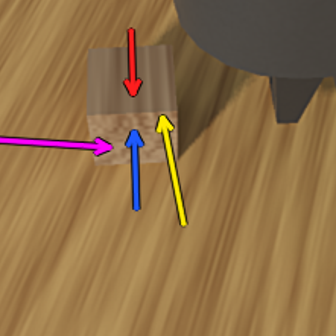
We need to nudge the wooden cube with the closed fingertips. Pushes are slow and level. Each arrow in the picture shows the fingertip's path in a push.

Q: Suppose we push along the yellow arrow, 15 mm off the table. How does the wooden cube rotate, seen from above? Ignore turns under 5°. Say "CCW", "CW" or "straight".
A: CCW
